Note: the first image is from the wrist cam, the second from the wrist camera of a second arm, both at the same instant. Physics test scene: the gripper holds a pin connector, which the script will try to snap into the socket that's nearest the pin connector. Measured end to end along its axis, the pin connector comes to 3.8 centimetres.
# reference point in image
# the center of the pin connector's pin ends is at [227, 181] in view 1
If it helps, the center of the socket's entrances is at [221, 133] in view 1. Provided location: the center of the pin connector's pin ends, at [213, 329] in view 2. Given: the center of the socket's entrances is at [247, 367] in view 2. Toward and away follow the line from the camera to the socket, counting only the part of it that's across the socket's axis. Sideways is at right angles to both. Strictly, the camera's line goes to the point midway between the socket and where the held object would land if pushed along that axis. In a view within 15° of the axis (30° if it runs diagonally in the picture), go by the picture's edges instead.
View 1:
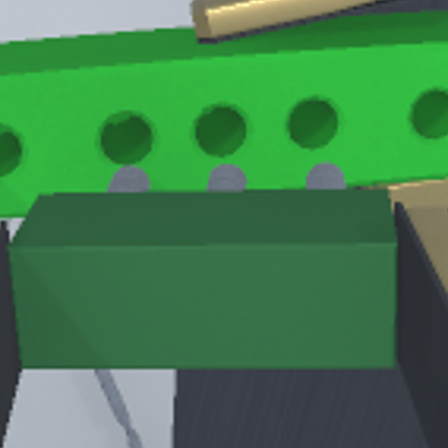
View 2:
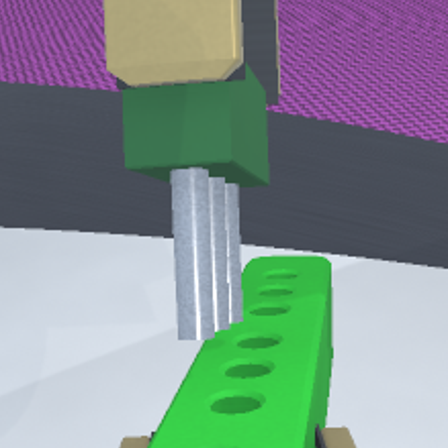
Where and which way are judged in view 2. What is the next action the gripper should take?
Tilt the pin connector's rear end 13 degrees to the near side, pivoting on its leading end. Move the pin connector 0.44 cm right and 0.12 cm to the near side. Then guide it straight in.
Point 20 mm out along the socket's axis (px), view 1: [250, 180]
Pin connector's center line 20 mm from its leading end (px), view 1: [215, 241]
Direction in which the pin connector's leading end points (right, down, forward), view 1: [0.09, -0.38, 0.92]
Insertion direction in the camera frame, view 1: [-0.13, -0.35, 0.93]
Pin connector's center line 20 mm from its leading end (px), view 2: [208, 189]
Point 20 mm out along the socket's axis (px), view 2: [239, 231]
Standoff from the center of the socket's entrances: 0.58 cm
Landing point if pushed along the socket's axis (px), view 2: [216, 366]
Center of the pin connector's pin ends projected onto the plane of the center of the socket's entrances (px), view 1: [220, 168]
